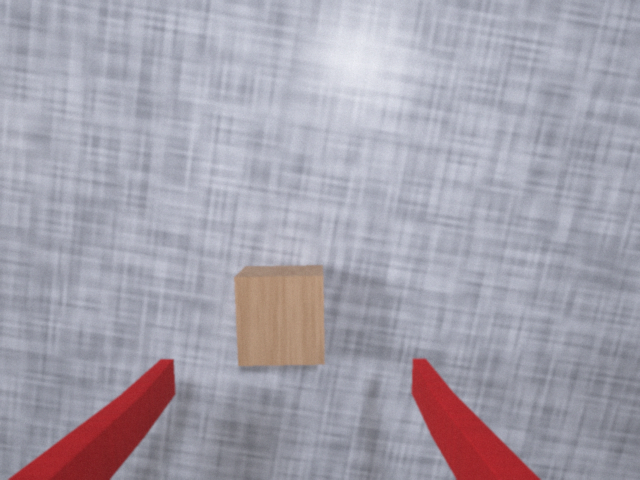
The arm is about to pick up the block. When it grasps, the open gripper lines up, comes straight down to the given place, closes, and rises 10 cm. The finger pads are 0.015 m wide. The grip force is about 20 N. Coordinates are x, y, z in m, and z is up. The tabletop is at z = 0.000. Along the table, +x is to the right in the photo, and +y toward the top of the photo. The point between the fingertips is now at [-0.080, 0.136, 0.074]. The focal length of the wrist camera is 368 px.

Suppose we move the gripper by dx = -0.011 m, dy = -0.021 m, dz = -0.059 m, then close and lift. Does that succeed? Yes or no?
Yes

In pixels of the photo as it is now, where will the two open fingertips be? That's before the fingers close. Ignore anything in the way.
[198, 360] and [364, 360]

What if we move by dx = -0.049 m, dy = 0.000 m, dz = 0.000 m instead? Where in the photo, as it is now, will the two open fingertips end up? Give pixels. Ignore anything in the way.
[50, 377] and [287, 376]

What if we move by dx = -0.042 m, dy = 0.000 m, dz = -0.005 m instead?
[76, 370] and [305, 369]

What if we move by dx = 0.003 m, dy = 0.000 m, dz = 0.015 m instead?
[168, 397] and [431, 396]
